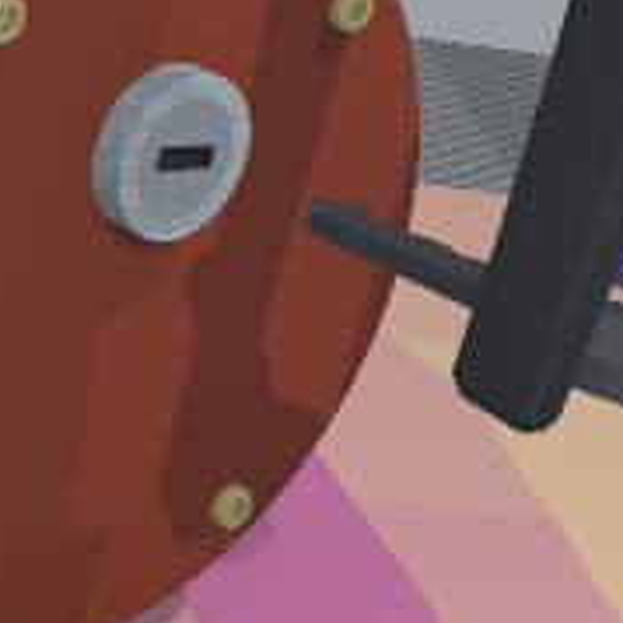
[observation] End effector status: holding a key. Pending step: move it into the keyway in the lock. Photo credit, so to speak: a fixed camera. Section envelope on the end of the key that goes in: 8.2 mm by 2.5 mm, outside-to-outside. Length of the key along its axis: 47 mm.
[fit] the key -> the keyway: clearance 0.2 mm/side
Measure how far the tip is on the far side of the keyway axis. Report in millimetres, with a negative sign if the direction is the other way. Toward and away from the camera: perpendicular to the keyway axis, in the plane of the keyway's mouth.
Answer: 0.8
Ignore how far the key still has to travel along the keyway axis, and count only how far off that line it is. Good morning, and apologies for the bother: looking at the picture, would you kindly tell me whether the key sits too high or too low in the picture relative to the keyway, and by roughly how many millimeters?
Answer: Too high, by 0.9 mm
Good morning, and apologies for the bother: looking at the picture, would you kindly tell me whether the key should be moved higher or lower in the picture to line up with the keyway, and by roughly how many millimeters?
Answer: Lower, by 0.9 mm
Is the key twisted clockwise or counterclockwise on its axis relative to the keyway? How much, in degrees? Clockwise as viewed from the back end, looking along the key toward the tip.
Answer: 1 deg clockwise
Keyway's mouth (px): (185, 158)
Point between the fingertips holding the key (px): (585, 401)
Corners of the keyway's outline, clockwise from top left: (159, 147), (216, 144), (210, 168), (154, 172)
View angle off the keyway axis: 51 deg
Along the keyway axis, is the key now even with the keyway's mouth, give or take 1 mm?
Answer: No
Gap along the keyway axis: 17.2 mm
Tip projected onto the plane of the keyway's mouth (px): (193, 152)
